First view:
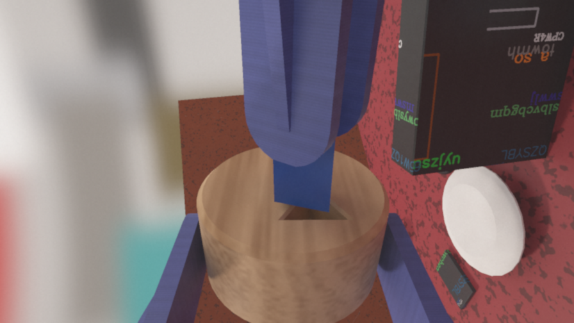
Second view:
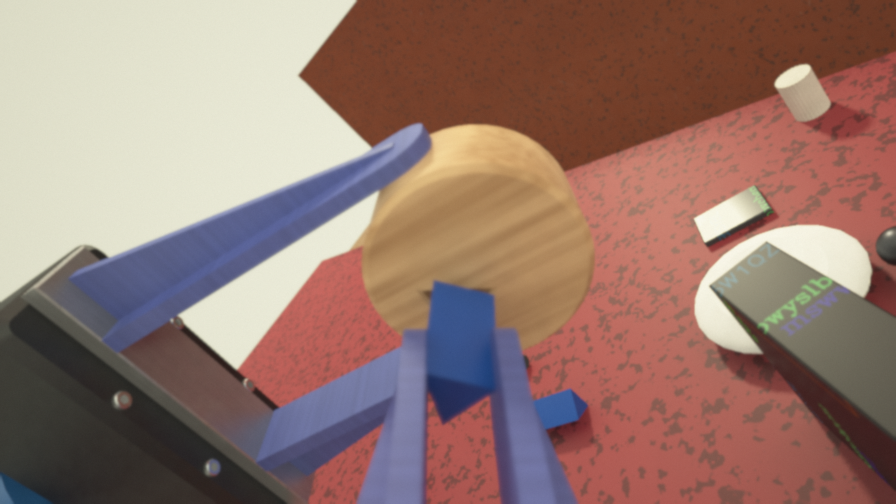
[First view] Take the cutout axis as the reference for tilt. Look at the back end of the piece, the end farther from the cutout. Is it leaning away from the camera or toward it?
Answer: Toward it
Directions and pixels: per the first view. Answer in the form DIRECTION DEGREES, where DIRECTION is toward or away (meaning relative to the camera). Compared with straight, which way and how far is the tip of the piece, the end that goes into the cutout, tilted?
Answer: away 2
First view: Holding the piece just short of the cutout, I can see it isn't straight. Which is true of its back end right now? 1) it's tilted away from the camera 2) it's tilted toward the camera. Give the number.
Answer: 2
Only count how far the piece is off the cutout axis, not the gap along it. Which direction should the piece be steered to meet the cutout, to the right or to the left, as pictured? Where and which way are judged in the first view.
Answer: It should be steered to the right.
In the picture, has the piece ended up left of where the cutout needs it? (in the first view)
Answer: Yes
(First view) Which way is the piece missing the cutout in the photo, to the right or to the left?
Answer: It's missing it to the left.
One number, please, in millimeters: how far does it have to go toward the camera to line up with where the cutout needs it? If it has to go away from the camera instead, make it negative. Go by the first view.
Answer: +1.6 mm
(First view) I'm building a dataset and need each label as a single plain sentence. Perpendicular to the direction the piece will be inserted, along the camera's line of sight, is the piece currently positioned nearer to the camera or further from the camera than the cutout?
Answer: It is positioned further from the camera.
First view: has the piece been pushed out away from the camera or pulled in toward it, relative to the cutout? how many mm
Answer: pushed out away from the camera, 1.6 mm
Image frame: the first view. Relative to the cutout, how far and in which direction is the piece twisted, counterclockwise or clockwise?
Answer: It's twisted 18° clockwise.
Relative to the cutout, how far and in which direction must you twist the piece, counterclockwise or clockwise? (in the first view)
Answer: Twist it 18° counterclockwise.
